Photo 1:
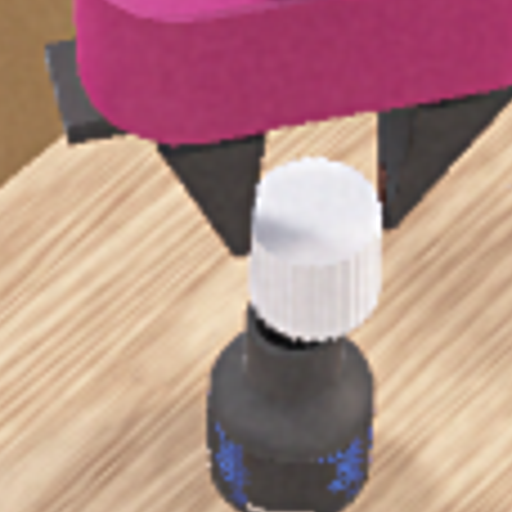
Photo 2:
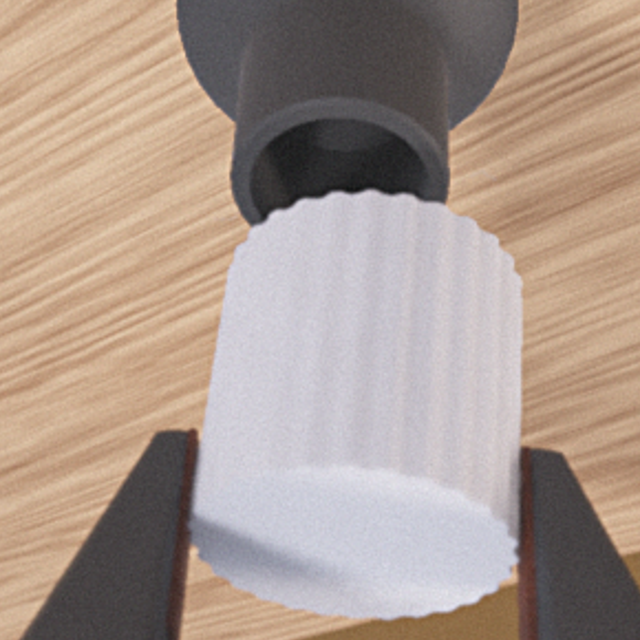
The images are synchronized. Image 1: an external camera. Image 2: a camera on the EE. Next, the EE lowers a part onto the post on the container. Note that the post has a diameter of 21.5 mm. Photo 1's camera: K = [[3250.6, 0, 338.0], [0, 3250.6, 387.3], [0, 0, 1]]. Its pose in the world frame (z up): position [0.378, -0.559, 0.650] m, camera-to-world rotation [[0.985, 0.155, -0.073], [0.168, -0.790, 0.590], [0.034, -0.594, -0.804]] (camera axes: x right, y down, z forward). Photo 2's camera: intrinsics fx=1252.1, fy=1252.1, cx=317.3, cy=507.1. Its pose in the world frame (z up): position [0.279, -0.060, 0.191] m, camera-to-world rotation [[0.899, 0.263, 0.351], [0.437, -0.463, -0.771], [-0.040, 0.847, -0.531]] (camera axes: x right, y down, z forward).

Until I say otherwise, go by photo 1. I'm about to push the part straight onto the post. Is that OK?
No. Tilt the part's back end 4° away from the camera, pivoting on its leading end. Shift the part 4.0 mm left and 0.7 mm away from the camera. Then push it straight on.
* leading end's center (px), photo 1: (314, 286)
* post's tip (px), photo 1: (294, 317)
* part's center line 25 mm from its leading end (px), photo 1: (314, 217)
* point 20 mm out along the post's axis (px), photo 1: (296, 259)
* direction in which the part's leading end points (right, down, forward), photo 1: [0.00, 0.54, 0.84]
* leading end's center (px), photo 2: (373, 294)
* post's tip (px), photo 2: (339, 189)
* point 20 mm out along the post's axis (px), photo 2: (332, 349)
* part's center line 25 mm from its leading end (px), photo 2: (353, 529)
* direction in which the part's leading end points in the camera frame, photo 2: [0.09, -0.87, 0.48]
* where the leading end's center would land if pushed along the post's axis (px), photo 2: (375, 204)
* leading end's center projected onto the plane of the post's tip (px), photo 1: (313, 320)
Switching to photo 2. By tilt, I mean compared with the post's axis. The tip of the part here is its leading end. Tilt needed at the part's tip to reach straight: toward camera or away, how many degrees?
Away, 3°
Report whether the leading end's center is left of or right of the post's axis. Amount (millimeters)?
right, 3.6 mm
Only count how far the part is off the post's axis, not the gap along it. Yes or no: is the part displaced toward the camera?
No
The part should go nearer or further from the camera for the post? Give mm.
Nearer, 1.9 mm.
